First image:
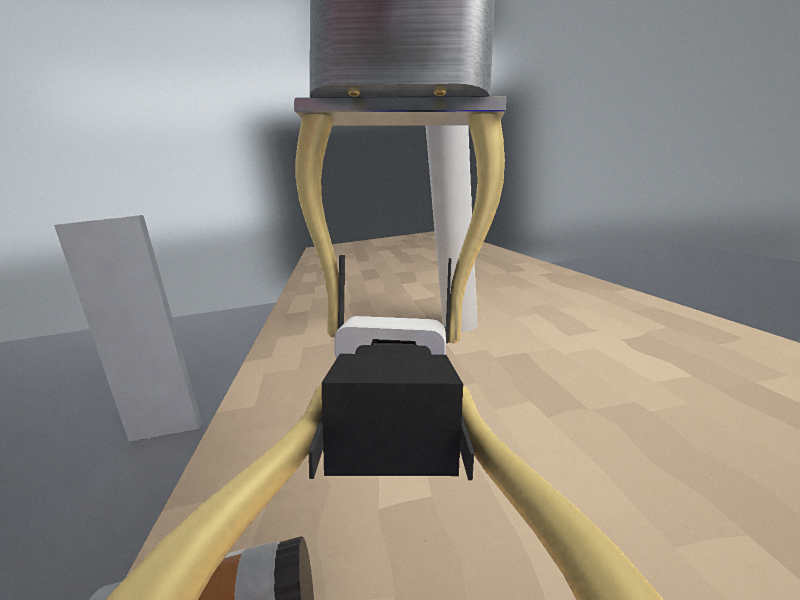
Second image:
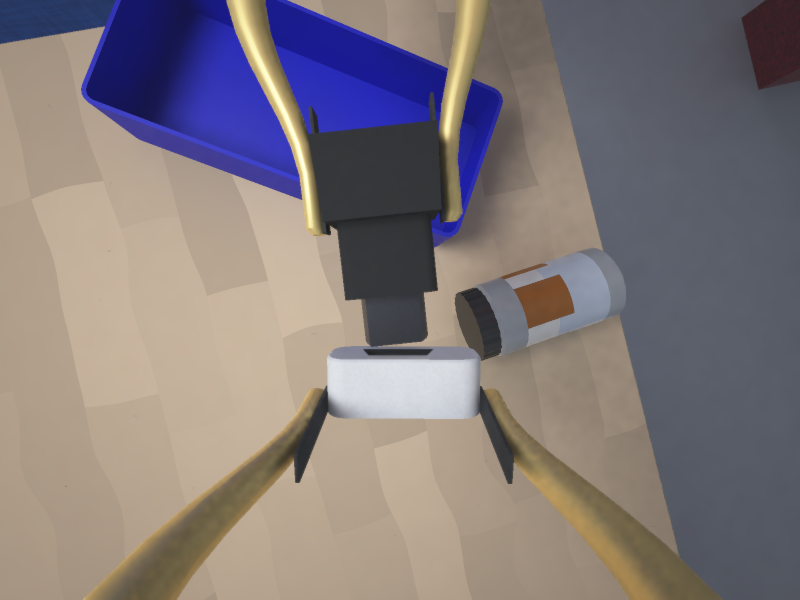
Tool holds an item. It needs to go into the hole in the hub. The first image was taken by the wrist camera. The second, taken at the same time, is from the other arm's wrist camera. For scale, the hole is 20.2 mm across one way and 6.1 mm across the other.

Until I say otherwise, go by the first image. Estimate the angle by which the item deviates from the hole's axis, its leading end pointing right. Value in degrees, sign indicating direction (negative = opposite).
-6
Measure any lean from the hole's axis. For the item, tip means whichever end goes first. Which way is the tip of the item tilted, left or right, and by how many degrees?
Left, 6 degrees
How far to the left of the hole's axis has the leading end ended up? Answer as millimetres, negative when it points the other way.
0
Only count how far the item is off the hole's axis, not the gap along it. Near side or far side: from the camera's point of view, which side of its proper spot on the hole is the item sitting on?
Near side
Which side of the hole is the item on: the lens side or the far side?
the lens side
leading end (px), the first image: x=393, y=350
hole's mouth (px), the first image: x=393, y=349
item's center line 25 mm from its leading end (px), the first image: x=393, y=374
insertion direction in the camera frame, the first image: [0.09, -0.17, 0.98]
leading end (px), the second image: x=397, y=342
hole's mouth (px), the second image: x=397, y=352
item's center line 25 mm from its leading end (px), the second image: x=388, y=262
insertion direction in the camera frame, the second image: [0.00, 0.99, 0.11]
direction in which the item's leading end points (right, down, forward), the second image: [0.10, 0.99, 0.07]
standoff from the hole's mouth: 3 mm
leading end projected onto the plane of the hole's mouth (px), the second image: x=397, y=352
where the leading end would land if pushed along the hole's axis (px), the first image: x=394, y=347
